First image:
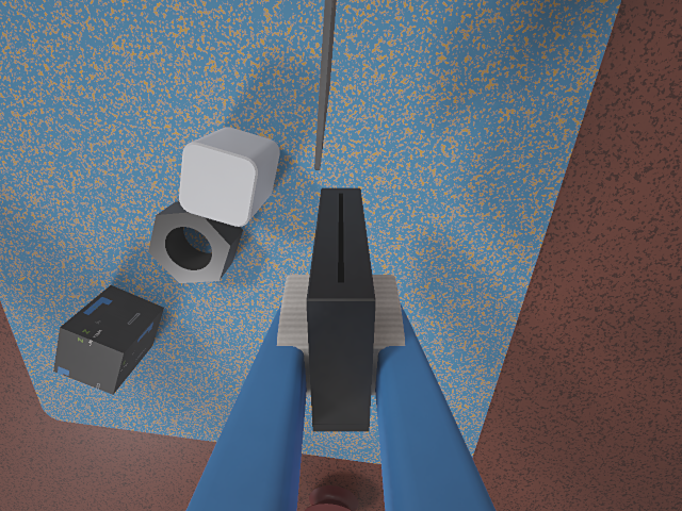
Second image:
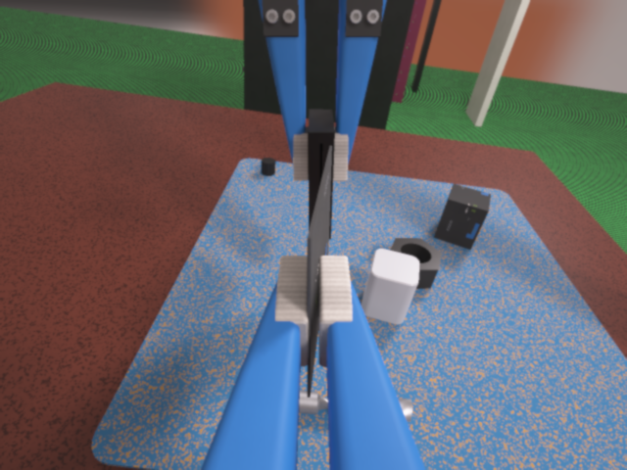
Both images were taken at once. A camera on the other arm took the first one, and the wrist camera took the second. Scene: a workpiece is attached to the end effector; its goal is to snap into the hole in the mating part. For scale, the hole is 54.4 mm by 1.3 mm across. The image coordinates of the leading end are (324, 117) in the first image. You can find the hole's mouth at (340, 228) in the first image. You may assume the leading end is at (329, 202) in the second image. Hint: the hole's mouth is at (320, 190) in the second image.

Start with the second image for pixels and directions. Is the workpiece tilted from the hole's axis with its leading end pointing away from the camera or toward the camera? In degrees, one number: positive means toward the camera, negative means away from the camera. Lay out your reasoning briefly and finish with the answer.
If it were straight, the workpiece would be seen about 30° from end-on
It's seen about 23° from end-on
Its back end leans 30 - 23 = 7° toward the camera, so its leading end points away from the camera
Answer: -7
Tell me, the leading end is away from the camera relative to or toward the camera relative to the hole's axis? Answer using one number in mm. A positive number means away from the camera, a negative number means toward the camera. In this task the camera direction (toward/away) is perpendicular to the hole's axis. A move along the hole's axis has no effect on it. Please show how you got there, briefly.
The second image: leading end at (329, 202), hole at (320, 190)
The first image: leading end at (324, 117), hole at (340, 228)
Let g be the gap along the axis, d the offset away from the second image's camera, and s the offset to the right in the second image
s ≈ 4.1 mm
In the second image it looks 5.7 mm out along the axis: 0.47 g + 0.88 d - 0.02 s = 5.7
In the first image it looks 23.1 mm out along the axis: 0.91 g + 0.41 d - 0.02 s = 23.1
Solving: g = 29.6 mm, d = -9.3 mm
Answer: -9.3
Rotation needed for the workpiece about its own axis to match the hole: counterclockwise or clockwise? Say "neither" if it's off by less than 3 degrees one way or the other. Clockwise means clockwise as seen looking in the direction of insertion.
neither
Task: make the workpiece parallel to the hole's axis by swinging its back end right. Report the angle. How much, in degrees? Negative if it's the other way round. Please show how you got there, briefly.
Leading end at (329, 202)
50 mm back along its center line: (320, 257)
If it were straight, that would be at (333, 272)
The difference has a component of 12.6 px left
At about 2.83 px/mm, that's 12.6 / 2.83 = 4.5 mm
Its back end leans asin(4.5 / 50) = 5° that way, so its leading end points right
Answer: +5
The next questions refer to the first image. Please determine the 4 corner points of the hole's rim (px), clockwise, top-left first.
(338, 194), (343, 194), (344, 280), (337, 280)
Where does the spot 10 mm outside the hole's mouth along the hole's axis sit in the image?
(340, 192)
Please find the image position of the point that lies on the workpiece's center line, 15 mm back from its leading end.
(329, 37)
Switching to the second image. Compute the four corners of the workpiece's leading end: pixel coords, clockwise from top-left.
(329, 148), (331, 148), (328, 250), (326, 249)
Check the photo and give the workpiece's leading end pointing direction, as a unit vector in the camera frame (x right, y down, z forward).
[0.10, -0.46, 0.88]
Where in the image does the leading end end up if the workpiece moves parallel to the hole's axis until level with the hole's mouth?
(327, 175)
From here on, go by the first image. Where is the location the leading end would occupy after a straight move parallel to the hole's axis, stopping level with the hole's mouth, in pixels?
(326, 244)
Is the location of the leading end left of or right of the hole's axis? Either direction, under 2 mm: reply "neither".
Left
